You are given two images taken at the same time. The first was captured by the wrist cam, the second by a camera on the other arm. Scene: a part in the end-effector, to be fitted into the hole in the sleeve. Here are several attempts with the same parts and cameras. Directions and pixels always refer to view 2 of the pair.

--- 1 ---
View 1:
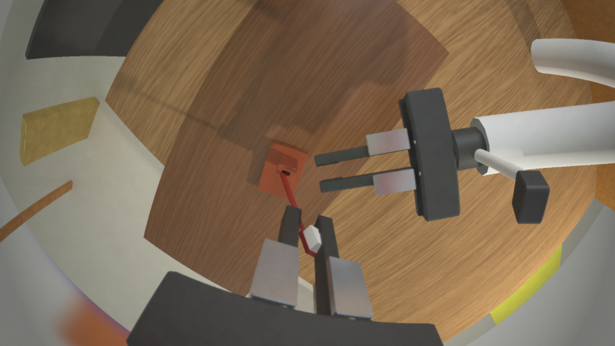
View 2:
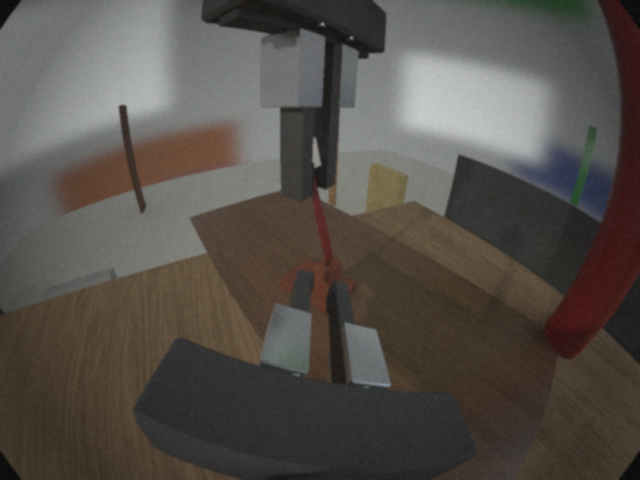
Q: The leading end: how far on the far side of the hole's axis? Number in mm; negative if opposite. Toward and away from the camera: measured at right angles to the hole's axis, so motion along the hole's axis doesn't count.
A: +4.0

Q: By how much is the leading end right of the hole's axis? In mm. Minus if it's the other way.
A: +0.7

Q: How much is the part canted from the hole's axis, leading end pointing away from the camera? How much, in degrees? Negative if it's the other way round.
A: +14
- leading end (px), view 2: (329, 260)

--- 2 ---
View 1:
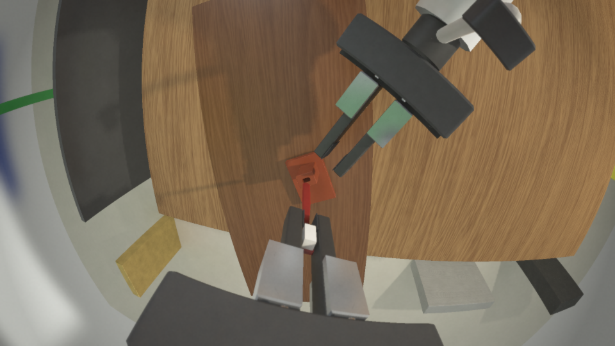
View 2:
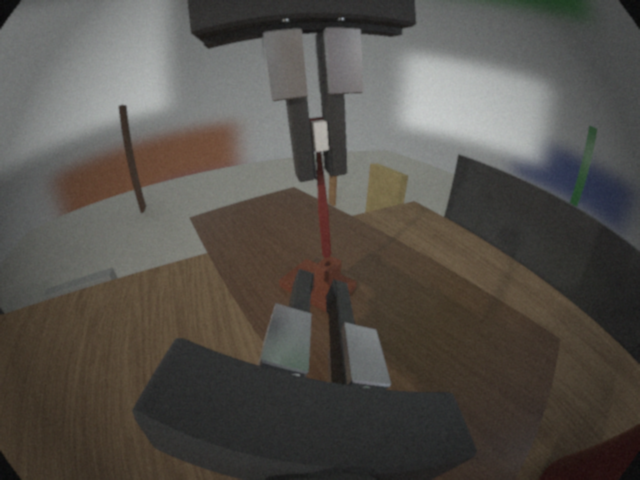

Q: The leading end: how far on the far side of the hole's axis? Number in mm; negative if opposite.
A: +0.4

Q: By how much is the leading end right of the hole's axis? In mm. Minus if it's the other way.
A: -2.0

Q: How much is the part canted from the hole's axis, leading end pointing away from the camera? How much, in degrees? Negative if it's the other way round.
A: +7
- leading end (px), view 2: (327, 257)

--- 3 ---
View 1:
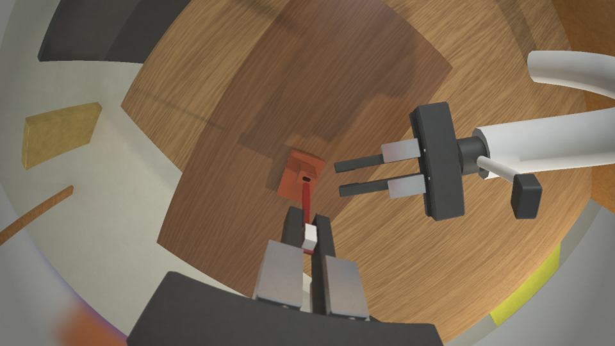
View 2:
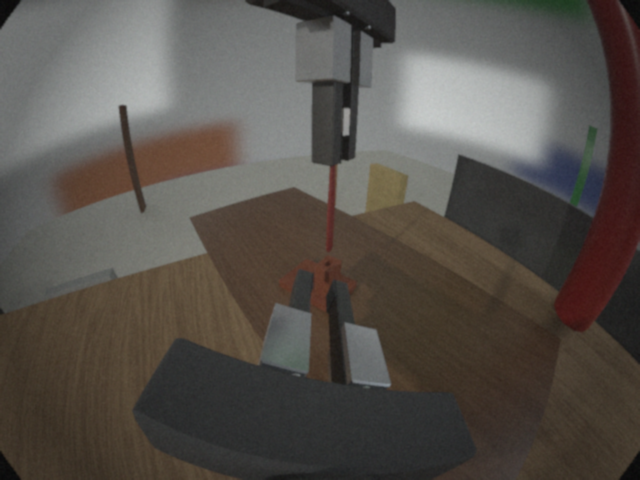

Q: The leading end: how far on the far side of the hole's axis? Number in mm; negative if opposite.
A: 0.0

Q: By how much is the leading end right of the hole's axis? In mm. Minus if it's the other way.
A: 0.0

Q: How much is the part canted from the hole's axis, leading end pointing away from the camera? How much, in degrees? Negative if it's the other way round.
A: 0
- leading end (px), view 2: (329, 251)
